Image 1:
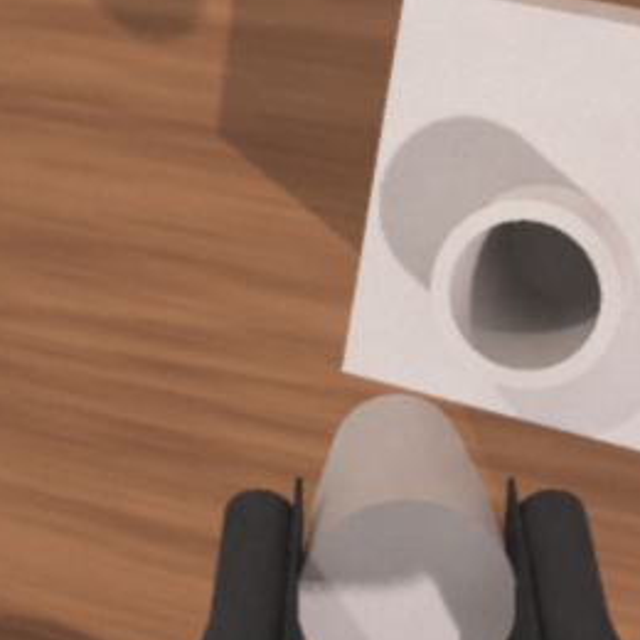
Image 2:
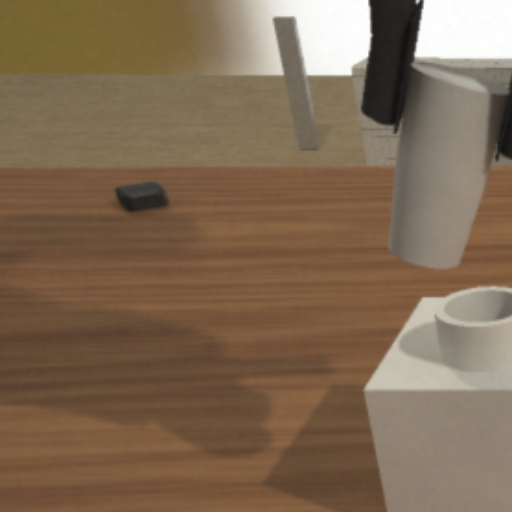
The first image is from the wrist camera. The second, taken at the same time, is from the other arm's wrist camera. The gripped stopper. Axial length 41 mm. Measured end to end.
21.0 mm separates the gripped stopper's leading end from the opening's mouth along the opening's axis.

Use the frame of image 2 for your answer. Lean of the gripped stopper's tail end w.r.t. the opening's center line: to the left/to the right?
Right

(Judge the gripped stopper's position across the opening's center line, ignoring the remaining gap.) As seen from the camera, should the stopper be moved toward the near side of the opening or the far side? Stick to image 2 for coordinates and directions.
far

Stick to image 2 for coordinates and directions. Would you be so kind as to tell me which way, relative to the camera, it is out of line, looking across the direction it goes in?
Toward the camera

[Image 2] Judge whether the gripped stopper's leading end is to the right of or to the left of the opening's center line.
Left

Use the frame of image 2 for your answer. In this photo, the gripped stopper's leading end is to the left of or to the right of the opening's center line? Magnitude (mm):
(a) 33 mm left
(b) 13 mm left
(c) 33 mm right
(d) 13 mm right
b
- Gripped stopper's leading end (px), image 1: (396, 455)
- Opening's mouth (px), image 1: (523, 296)
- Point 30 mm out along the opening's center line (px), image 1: (470, 357)
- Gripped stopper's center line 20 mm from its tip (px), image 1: (401, 517)
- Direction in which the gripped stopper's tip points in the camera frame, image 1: [0.00, -0.31, 0.95]
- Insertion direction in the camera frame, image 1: [0.31, -0.31, 0.90]
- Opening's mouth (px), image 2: (484, 305)
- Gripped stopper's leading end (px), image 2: (424, 254)
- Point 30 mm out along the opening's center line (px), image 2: (472, 193)
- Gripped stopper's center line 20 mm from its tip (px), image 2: (441, 171)
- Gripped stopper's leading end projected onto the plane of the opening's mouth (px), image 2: (436, 335)
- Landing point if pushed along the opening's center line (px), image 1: (439, 405)

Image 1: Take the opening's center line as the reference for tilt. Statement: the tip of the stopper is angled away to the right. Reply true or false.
false

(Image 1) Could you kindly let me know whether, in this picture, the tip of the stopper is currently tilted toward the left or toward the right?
The tip is tilted toward the left.
